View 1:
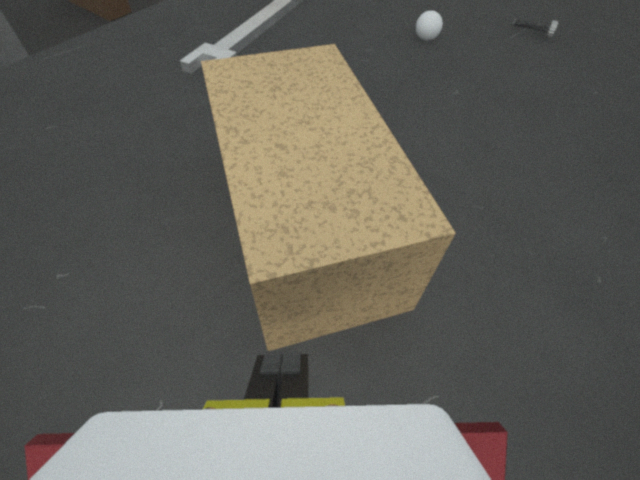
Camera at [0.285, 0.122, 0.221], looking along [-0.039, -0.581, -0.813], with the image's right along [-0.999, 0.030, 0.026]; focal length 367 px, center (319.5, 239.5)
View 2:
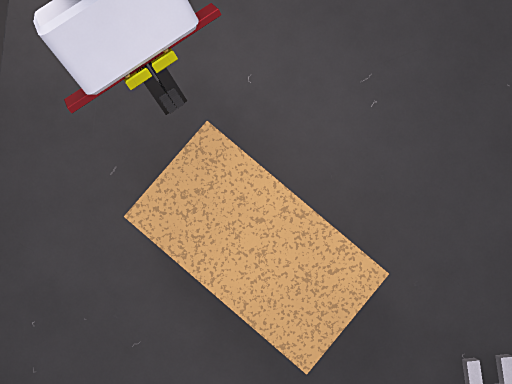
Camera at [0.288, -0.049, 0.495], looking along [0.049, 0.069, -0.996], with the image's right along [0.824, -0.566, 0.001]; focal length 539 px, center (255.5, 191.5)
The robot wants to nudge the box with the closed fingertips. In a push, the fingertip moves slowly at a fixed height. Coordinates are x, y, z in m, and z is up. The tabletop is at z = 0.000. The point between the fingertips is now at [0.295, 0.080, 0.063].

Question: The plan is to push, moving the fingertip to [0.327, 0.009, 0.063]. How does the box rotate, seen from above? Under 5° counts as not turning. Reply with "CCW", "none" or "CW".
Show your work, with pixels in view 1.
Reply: The push goes from [283, 378] to [225, 241].
In view 1, it goes mostly up.
The center of mass is at [304, 182]. Projected to the push's height, it's at [304, 158].
The push's line passes left of the center of mass.
Pushing up, left of the center of mass, turns it clockwise.
Answer: CW

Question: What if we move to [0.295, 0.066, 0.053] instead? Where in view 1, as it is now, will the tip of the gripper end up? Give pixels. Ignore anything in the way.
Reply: [285, 353]

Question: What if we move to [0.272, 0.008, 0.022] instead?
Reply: [327, 277]

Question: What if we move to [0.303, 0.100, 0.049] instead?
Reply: [264, 439]

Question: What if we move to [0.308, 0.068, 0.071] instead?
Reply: [250, 345]
